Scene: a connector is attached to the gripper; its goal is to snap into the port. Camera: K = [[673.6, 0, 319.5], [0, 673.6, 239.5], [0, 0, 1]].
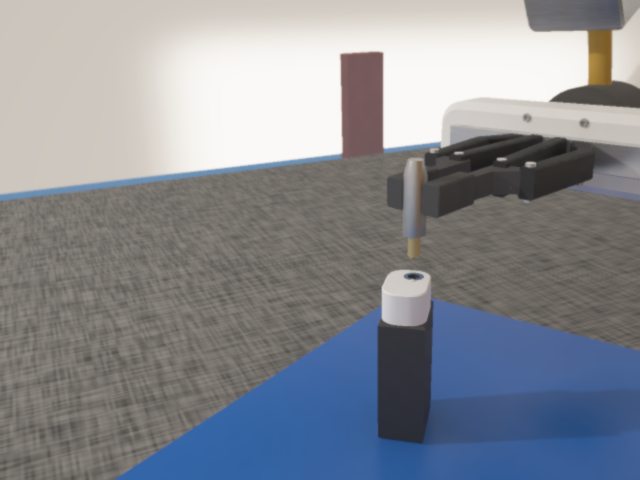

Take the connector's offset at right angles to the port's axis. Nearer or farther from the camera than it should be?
nearer
